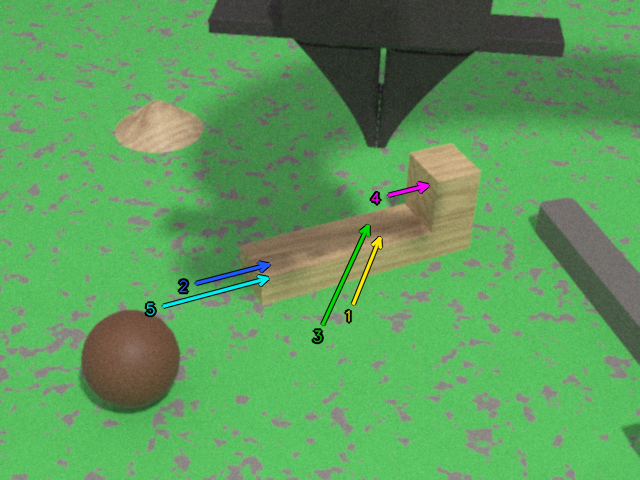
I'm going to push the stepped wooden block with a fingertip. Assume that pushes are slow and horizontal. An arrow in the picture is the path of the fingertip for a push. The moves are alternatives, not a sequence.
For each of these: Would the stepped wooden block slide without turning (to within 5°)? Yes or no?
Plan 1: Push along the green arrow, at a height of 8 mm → No
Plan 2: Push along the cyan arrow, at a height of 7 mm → Yes
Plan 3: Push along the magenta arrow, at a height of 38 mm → Yes
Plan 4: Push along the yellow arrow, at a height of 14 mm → No
